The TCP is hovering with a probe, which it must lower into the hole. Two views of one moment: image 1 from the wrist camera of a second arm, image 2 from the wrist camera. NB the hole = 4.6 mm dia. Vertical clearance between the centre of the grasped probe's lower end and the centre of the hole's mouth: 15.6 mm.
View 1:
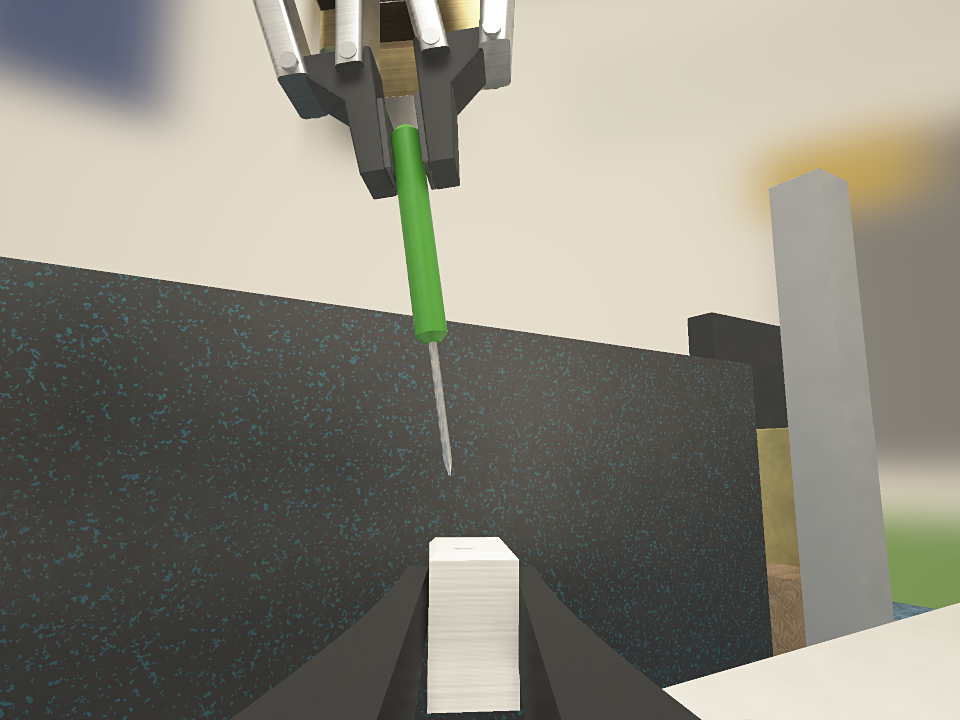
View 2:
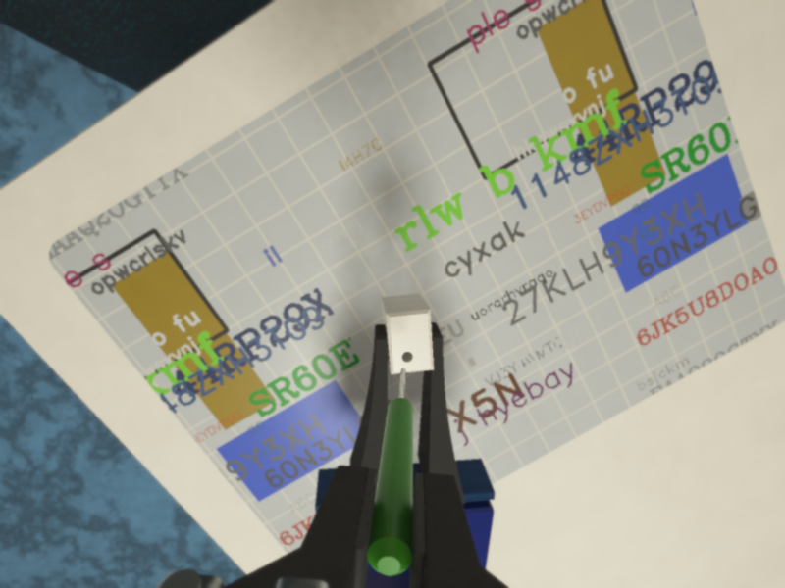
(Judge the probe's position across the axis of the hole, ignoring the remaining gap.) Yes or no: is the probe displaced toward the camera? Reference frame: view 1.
No
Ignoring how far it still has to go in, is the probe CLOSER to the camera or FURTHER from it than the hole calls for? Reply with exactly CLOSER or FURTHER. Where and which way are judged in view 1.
FURTHER
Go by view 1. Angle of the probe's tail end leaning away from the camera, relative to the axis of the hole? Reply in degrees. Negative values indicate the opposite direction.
1.4
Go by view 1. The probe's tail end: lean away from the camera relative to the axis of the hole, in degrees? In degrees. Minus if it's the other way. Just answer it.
1.4
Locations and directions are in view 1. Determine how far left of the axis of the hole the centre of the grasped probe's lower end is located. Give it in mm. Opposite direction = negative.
3
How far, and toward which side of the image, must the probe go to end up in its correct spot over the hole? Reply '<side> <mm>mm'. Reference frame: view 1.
right 3mm
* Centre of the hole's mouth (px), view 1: [463, 547]
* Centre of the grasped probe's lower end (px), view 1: [449, 475]
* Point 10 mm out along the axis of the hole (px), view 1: [464, 501]
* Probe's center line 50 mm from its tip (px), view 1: [423, 269]
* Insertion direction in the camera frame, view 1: [0.00, 0.99, -0.16]
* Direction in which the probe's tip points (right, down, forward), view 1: [0.14, 0.97, -0.18]
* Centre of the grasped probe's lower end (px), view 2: [403, 367]
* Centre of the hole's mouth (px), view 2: [407, 356]
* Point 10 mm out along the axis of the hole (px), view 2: [410, 366]
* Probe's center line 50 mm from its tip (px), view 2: [398, 440]
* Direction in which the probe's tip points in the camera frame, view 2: [0.06, -0.20, 0.98]
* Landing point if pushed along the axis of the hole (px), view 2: [399, 352]
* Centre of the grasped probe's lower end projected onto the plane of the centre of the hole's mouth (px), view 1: [448, 546]
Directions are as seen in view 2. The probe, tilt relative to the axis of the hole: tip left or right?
Right
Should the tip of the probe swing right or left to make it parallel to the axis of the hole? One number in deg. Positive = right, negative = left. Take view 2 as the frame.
-7.4
